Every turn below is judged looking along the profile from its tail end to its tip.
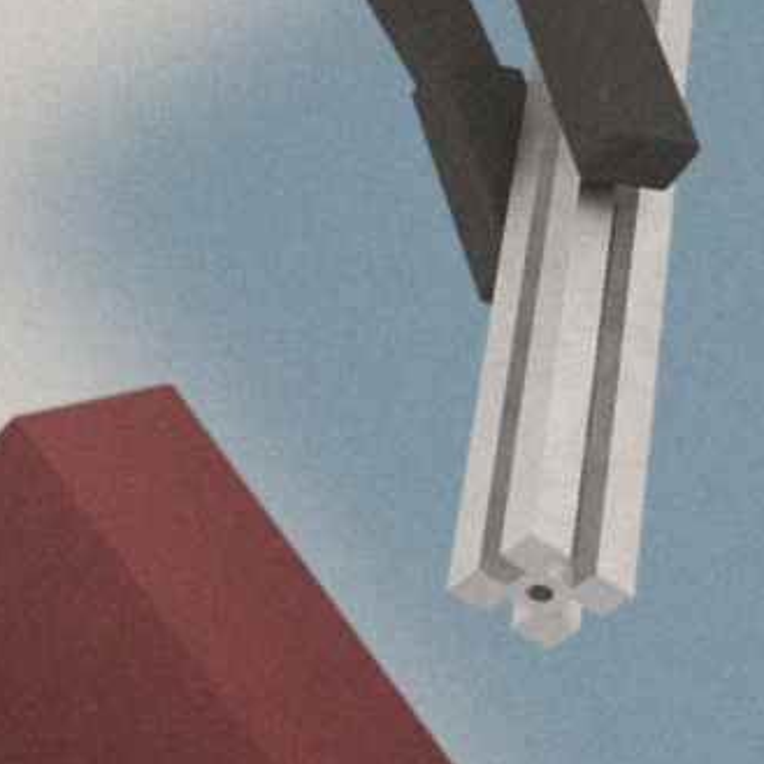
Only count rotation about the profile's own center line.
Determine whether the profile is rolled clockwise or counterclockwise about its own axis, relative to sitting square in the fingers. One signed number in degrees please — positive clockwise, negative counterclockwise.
-11
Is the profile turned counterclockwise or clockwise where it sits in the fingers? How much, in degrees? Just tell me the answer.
counterclockwise, 11°
